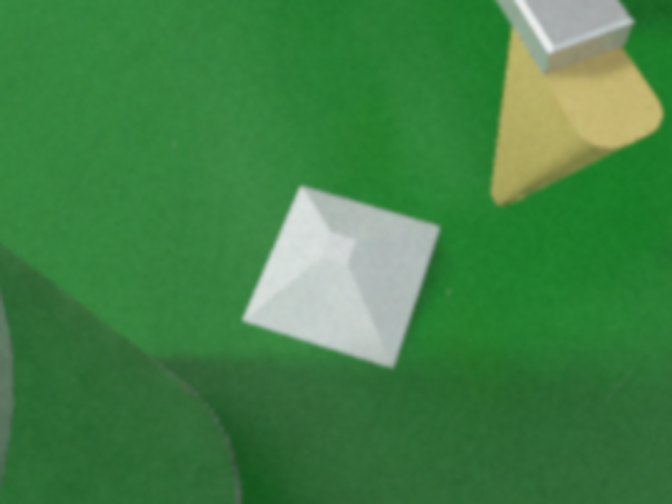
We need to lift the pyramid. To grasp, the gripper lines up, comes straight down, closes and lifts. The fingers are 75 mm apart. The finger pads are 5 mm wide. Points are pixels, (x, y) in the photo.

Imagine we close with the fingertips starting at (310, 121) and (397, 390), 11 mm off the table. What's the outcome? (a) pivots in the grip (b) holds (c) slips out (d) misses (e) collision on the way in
c
